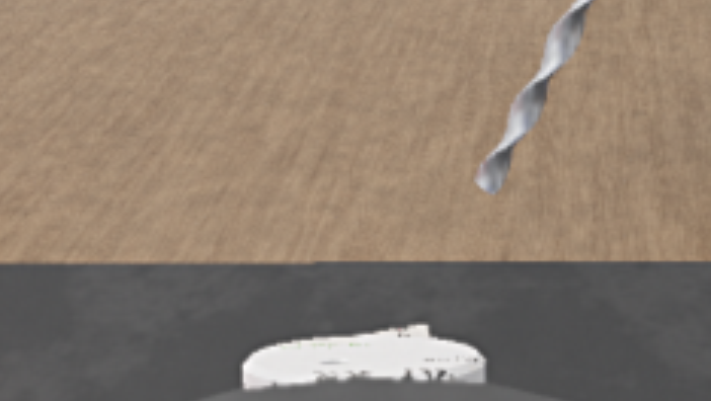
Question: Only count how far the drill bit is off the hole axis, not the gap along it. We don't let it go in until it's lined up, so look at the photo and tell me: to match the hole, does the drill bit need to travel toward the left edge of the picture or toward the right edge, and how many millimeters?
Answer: Toward the left edge, 24 mm
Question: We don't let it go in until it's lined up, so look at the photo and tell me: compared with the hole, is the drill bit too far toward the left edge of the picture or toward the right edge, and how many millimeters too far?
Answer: Toward the right edge, 24 mm
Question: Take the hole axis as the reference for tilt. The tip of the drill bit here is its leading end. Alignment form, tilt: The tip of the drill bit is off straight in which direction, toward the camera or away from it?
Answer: The tip is off straight by 19° away from the camera.
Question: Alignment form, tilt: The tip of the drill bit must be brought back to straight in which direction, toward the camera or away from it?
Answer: The tip must be brought back 19° toward the camera.
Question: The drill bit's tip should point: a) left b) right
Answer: b
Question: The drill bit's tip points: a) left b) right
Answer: a
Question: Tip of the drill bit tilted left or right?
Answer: Left
